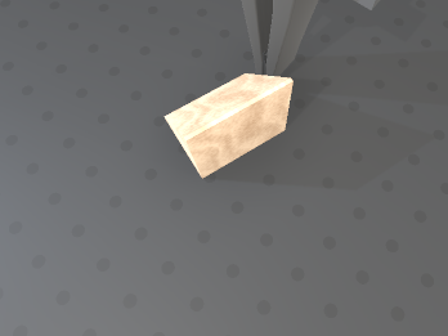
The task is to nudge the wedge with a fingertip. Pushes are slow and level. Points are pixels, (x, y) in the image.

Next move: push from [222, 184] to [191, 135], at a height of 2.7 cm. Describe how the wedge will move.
It slides, and turns clockwise by about 35° (seen from above).
